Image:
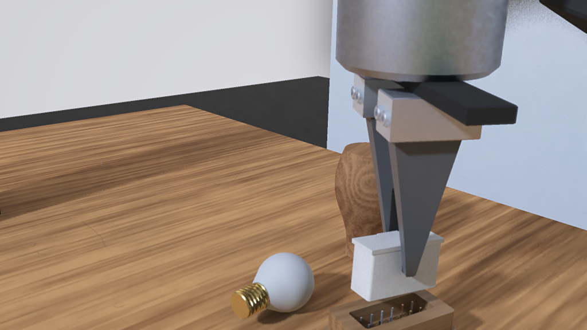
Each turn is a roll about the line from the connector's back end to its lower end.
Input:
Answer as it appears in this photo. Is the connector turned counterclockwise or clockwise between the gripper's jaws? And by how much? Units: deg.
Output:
counterclockwise, 19°
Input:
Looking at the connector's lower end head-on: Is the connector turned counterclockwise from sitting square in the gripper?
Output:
no
